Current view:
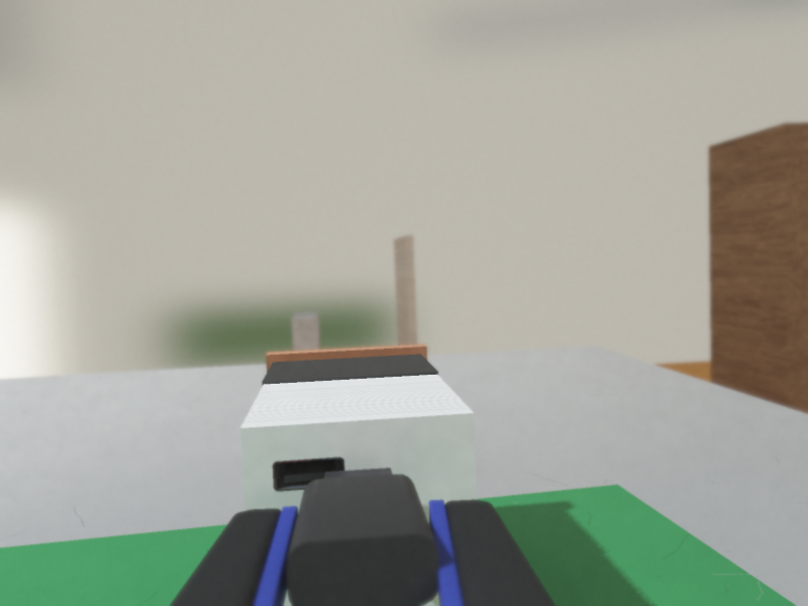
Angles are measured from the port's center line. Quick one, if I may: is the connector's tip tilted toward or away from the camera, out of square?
Away

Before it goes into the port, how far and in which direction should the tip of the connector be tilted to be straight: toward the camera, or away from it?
4° toward the camera

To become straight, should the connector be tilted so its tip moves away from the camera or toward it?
It should be tilted so its tip moves toward the camera.

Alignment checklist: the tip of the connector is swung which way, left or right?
right

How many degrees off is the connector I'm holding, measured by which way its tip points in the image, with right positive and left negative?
2°

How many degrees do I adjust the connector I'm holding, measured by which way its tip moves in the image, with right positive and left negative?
-2°

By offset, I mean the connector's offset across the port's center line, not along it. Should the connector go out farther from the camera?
No

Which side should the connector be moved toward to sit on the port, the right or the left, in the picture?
left
